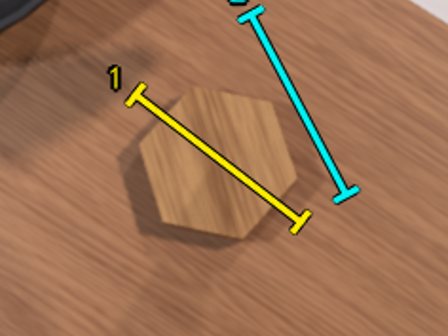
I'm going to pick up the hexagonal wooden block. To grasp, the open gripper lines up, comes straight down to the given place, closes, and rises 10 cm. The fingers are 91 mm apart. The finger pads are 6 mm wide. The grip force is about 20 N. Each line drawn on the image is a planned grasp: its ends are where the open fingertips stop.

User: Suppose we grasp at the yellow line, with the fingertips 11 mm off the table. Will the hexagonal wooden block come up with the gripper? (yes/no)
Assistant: yes
